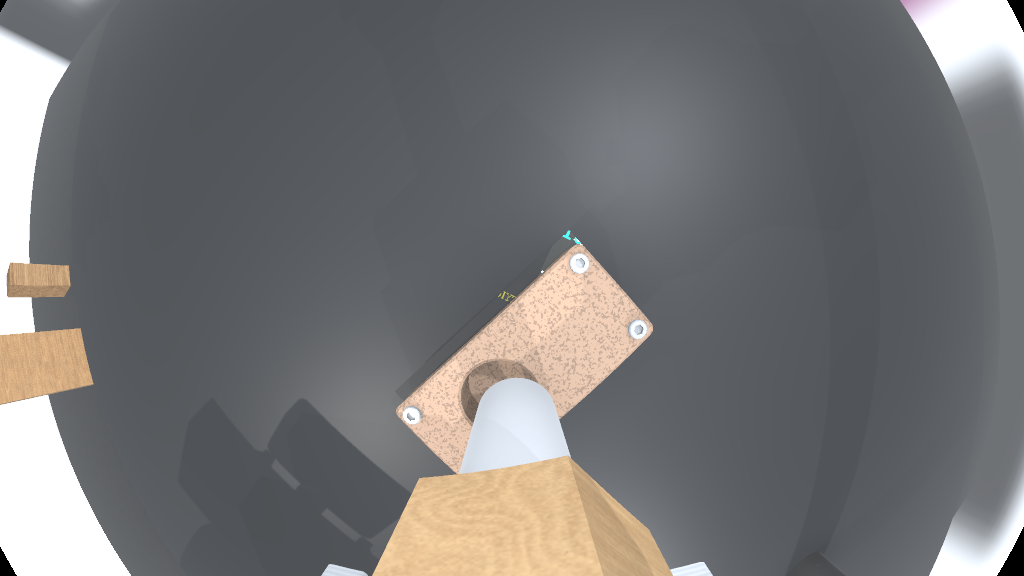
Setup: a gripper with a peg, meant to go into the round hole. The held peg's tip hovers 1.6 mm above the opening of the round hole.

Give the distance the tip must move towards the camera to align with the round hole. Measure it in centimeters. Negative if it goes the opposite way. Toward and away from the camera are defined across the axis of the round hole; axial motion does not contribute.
+0.4
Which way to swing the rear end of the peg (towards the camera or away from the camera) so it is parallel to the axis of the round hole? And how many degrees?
Towards, 1 degree
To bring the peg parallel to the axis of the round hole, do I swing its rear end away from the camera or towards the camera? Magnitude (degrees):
Towards, 1 degree
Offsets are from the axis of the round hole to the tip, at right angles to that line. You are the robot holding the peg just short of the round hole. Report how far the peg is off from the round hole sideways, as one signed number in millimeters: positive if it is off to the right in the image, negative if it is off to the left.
+6 mm
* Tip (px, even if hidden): [516, 412]
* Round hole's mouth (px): [499, 398]
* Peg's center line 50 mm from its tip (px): [517, 495]
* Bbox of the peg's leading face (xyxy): [484, 381, 549, 440]
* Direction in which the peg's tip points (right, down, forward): [0.02, 0.00, 1.00]
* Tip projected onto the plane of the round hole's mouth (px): [516, 410]
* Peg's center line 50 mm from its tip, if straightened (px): [517, 491]
